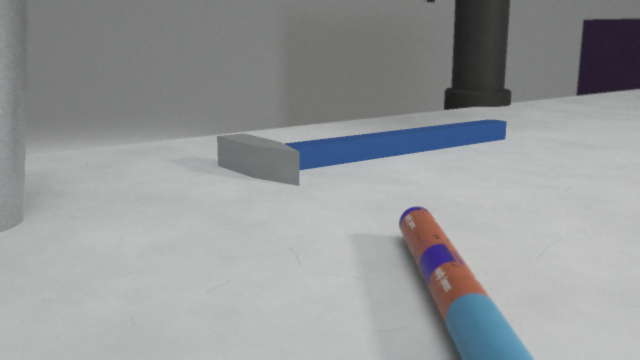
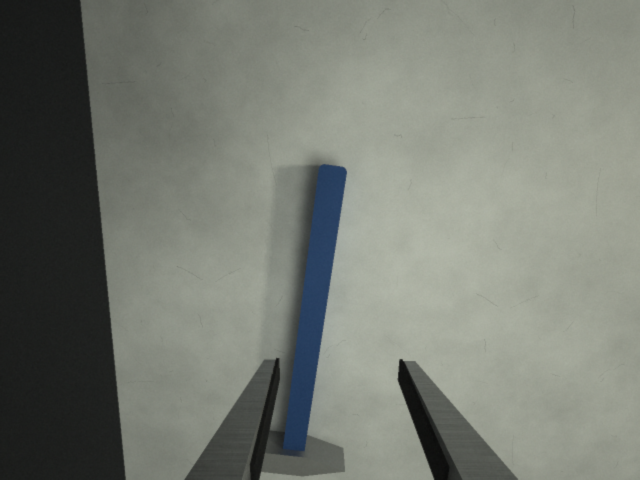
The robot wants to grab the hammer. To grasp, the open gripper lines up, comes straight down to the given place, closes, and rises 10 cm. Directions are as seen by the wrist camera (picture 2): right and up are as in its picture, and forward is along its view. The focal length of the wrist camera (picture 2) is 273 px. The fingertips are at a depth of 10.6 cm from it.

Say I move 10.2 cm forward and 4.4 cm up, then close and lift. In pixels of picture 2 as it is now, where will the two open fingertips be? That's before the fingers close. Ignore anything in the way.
(299, 248) and (360, 248)

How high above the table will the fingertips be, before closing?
0.9 cm

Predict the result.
It swings in the fingers, since they grip too far from its center of mass.

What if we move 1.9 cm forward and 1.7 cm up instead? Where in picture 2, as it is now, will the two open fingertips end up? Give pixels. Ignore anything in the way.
(286, 310) and (386, 311)

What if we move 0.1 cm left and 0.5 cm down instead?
(278, 380) and (396, 382)

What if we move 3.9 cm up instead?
(279, 266) and (398, 267)

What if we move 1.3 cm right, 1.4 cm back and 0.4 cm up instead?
(312, 374) and (448, 376)

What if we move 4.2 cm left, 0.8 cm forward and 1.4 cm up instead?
(181, 325) and (291, 326)

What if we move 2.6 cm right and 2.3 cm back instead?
(354, 404) and (506, 405)

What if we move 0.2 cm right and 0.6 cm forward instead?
(287, 360) and (399, 362)

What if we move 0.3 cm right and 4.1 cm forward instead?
(296, 332) and (381, 333)
